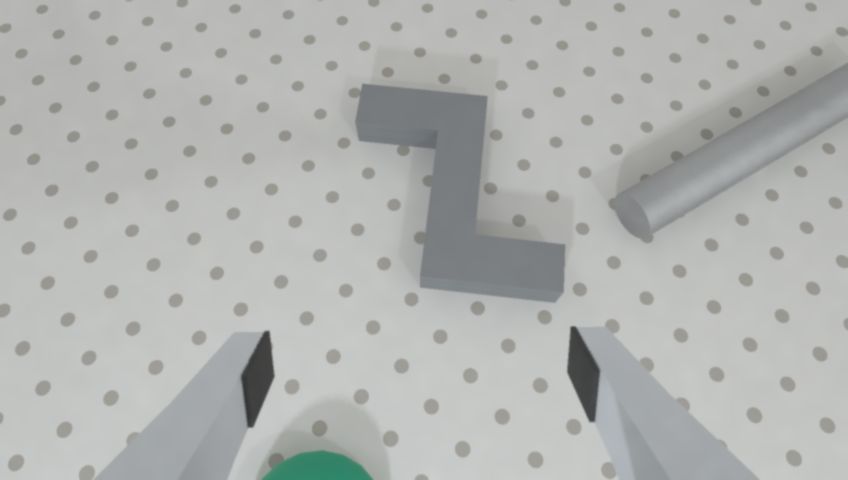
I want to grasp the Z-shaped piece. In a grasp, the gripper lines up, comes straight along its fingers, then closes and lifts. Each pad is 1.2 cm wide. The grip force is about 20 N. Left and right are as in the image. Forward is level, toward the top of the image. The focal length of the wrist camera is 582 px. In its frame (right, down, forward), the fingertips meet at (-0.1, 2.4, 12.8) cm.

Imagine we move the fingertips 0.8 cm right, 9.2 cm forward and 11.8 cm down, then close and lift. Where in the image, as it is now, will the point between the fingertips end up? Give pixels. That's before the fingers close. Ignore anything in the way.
(439, 197)

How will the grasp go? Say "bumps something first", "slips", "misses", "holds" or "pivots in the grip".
holds

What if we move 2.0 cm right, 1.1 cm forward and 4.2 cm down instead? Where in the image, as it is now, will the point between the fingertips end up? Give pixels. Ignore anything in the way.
(488, 340)

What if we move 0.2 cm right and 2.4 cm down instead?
(428, 367)

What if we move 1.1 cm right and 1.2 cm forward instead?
(467, 298)
